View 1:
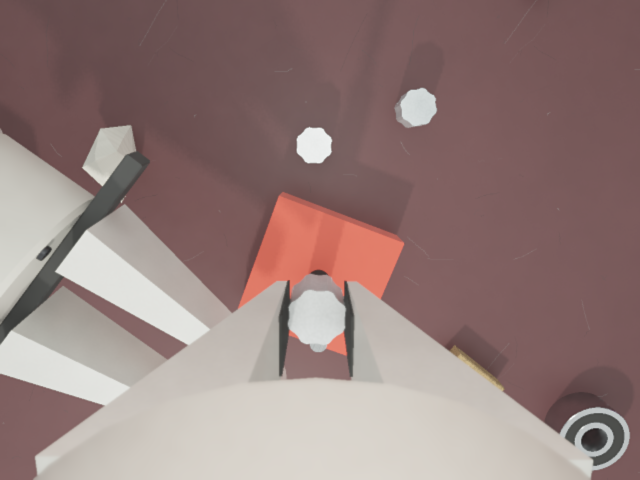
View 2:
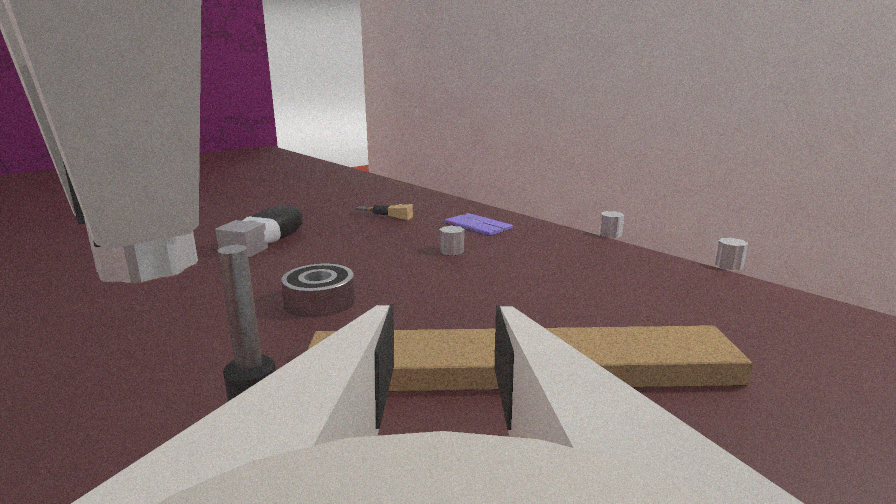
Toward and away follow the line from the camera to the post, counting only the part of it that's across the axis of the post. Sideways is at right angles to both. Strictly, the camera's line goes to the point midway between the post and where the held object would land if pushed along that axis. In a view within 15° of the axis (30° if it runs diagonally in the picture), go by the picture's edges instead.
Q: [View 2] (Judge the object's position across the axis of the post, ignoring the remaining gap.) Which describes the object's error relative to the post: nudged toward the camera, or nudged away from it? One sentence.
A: It's nudged toward the camera.

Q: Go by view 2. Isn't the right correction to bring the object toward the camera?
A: No

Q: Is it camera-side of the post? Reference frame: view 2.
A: Yes.

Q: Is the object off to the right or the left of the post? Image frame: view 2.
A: It's off to the left.
